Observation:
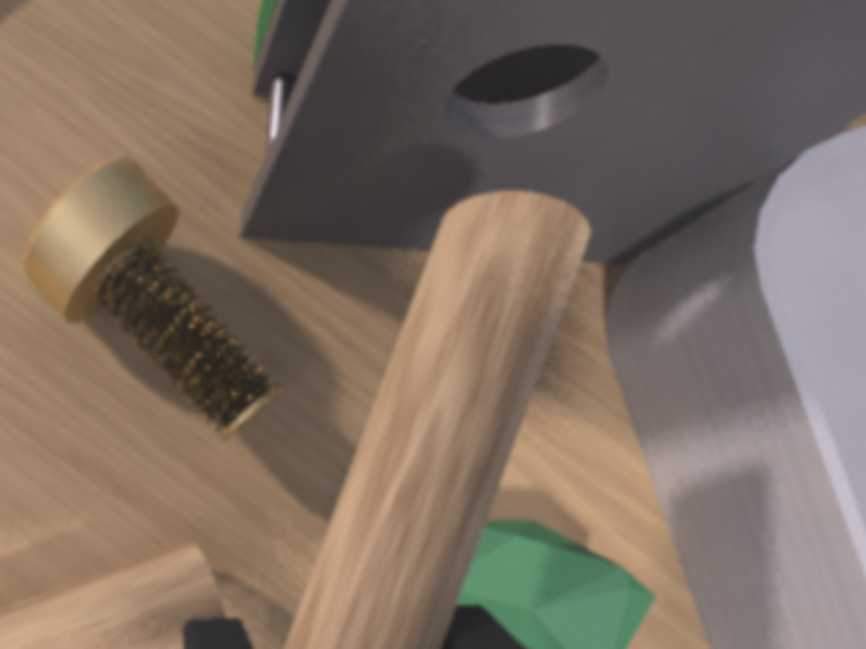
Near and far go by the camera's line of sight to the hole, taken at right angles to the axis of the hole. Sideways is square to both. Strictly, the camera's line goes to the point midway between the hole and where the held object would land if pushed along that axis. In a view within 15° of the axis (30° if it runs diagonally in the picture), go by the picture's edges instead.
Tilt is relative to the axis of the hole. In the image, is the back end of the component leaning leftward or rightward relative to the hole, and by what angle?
Leftward, 13.4°
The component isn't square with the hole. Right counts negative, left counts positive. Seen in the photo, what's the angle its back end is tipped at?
13.4°
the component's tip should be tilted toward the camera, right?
yes
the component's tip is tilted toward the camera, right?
no
